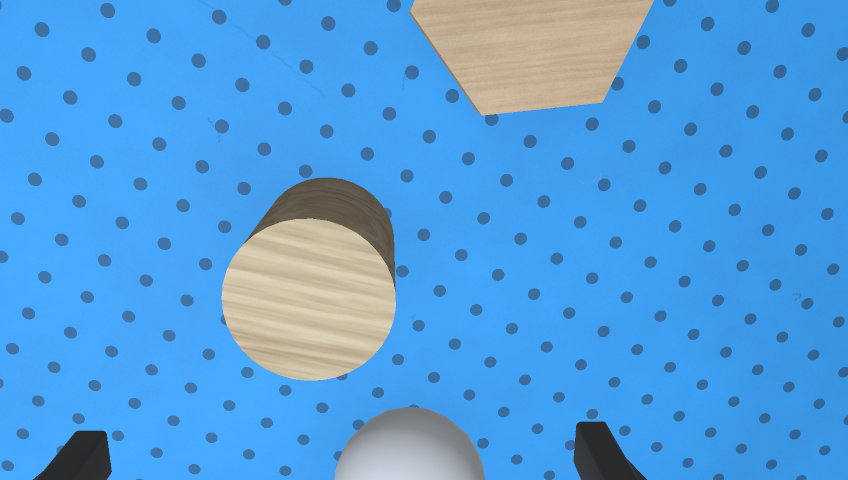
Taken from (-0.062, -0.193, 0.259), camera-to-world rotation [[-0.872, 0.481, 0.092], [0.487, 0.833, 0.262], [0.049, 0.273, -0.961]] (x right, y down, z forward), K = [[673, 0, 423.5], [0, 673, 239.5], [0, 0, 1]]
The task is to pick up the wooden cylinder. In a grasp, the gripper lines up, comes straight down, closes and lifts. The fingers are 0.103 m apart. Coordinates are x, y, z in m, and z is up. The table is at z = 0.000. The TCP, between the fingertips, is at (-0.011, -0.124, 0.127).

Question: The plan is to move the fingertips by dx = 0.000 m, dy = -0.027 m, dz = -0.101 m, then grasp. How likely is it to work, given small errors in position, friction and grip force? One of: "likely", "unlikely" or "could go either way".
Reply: likely
